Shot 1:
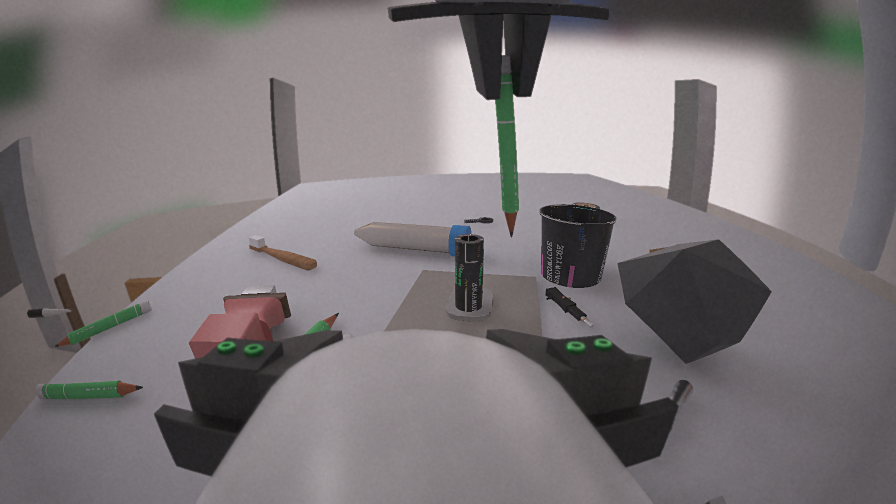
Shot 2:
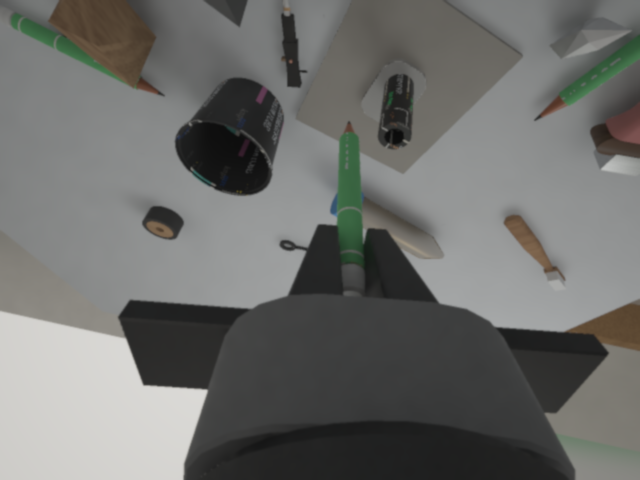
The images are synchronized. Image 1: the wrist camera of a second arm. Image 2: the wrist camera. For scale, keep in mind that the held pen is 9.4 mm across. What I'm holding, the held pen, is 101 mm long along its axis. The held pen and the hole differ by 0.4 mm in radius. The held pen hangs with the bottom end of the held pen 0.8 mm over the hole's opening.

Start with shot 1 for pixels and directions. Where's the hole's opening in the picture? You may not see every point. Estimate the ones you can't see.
(469, 238)

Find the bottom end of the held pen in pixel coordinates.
(511, 236)

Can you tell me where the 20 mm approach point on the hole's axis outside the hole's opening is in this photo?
(469, 204)

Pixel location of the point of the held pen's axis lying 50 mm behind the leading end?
(507, 151)

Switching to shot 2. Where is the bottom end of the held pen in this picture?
(349, 121)

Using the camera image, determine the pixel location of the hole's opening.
(394, 136)

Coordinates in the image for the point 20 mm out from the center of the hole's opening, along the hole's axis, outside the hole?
(391, 163)

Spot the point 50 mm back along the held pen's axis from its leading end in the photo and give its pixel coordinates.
(349, 187)

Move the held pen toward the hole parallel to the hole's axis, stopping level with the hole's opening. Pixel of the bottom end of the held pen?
(349, 120)

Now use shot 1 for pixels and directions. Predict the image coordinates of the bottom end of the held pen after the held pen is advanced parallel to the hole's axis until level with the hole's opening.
(511, 238)

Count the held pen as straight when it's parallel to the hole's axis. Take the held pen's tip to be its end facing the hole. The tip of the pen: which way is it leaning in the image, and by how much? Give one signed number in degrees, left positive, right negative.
-4°

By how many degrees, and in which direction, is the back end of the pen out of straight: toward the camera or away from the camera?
9°, toward the camera

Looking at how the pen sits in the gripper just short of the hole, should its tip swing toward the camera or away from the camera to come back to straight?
Its tip should swing 9° toward the camera.

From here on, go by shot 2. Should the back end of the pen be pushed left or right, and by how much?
Left, 7°
